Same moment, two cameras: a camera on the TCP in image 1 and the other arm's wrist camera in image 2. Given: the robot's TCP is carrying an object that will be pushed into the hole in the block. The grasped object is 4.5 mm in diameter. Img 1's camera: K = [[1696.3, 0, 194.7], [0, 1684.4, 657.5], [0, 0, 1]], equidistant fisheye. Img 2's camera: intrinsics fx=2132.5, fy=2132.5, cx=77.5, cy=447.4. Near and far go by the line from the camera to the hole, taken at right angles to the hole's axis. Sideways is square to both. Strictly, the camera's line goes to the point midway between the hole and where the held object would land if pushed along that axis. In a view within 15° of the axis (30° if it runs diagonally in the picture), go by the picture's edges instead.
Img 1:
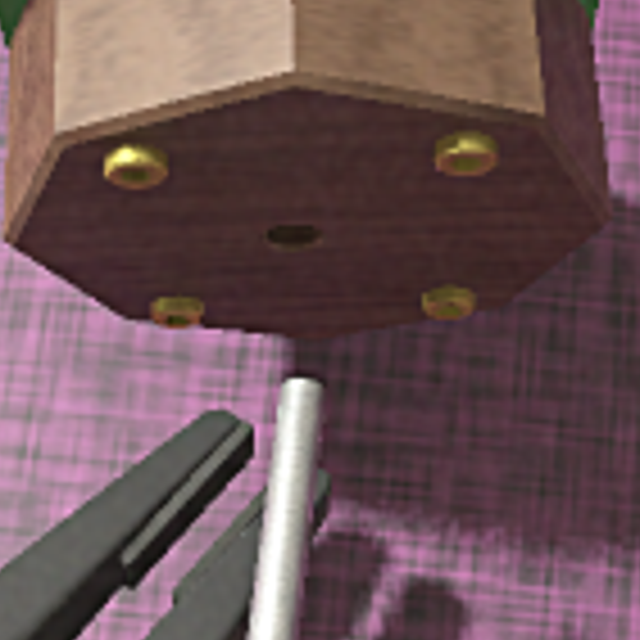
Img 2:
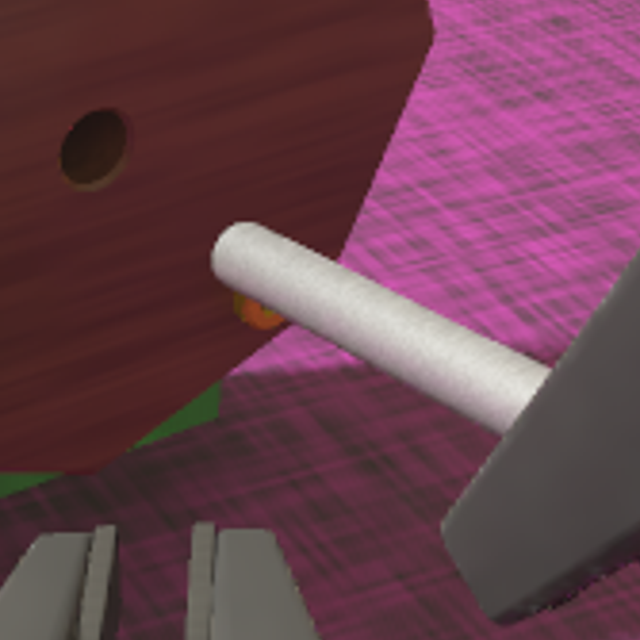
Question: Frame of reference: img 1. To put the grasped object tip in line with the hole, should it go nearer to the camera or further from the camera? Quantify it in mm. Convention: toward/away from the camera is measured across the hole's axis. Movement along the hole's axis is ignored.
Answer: 0 mm

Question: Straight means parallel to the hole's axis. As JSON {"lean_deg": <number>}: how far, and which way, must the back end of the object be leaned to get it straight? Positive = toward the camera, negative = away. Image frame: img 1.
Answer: {"lean_deg": -13}

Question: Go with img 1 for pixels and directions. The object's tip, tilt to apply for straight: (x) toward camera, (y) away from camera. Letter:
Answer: x

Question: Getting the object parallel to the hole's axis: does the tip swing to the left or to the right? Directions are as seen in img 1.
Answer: Left

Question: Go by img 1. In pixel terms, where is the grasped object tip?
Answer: (303, 391)

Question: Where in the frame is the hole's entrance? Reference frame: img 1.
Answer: (293, 238)

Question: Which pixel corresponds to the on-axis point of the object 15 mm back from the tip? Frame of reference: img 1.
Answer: (287, 524)

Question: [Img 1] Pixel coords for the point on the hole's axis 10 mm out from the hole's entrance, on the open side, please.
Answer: (296, 328)

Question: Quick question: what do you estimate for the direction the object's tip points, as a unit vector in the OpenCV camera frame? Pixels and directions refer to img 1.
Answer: [0.13, -0.91, 0.39]

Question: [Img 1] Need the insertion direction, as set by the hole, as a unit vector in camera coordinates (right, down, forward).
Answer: [-0.01, -0.98, 0.19]

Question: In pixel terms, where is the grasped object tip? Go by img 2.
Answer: (242, 255)

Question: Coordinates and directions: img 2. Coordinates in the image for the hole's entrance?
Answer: (97, 150)

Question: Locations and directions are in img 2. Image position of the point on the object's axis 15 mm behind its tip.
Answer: (366, 320)

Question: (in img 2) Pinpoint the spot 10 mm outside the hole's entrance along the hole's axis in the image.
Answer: (178, 210)

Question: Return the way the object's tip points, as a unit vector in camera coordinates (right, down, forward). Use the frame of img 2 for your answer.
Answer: [-0.44, -0.34, 0.83]

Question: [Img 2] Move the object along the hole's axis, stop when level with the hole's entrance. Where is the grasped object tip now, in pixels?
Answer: (102, 151)

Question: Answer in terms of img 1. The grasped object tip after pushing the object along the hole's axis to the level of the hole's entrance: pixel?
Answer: (298, 238)
